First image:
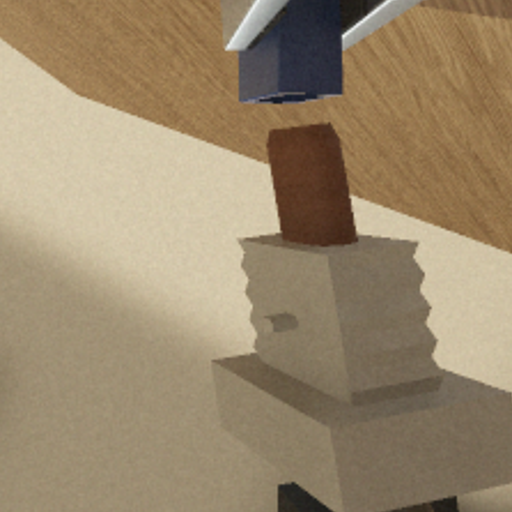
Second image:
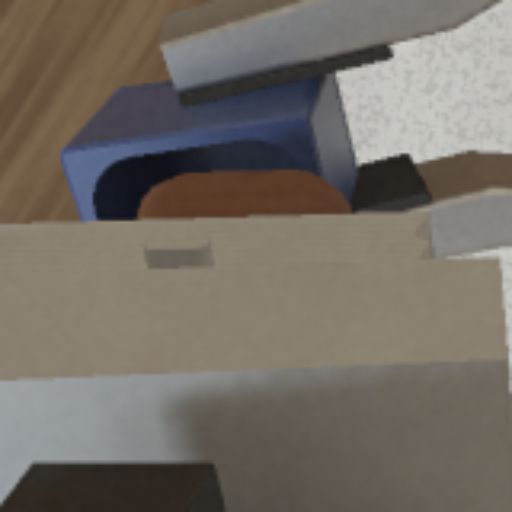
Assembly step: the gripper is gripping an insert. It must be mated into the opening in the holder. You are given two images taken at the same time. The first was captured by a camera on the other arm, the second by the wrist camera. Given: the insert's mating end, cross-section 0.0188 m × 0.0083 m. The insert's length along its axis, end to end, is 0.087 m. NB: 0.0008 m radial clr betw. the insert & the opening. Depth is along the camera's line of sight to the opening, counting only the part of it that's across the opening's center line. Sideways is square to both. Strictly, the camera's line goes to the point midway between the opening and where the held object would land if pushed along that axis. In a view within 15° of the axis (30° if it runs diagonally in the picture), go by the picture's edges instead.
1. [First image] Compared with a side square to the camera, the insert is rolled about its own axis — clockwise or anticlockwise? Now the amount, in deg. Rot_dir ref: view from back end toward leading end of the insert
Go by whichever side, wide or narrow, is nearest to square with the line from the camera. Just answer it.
clockwise, 31 degrees
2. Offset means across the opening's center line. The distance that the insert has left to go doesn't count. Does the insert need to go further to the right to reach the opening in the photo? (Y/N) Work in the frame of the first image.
N
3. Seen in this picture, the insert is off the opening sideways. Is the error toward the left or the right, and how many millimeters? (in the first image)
Toward the right, 1.9 mm
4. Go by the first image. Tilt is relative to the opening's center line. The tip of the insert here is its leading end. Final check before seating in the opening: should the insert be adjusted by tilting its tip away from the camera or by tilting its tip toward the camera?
It should be adjusted by tilting its tip 3° away from the camera.
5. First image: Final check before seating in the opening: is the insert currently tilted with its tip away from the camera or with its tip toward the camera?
It is tilted with its tip 3° toward the camera.
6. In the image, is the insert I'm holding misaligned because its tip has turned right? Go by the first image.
No
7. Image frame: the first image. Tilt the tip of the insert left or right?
Right
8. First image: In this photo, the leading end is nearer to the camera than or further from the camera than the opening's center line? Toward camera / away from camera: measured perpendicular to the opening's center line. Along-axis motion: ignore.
nearer
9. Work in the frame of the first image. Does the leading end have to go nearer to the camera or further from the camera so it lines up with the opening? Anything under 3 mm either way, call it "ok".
further
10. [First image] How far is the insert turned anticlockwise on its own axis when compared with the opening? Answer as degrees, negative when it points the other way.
-7
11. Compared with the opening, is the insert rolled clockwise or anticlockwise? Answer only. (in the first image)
clockwise
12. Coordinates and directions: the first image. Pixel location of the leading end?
[298, 126]
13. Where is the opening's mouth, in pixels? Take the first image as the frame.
[287, 99]
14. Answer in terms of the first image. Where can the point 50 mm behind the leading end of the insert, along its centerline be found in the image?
[343, 388]
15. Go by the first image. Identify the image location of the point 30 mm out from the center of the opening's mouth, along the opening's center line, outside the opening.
[292, 247]
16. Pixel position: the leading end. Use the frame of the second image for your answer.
[250, 207]
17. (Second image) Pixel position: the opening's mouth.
[202, 200]
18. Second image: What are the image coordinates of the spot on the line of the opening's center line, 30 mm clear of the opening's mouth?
[144, 304]
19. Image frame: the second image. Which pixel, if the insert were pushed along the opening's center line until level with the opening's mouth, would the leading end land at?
[258, 190]
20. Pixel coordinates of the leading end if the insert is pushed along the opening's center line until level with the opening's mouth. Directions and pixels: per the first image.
[297, 96]
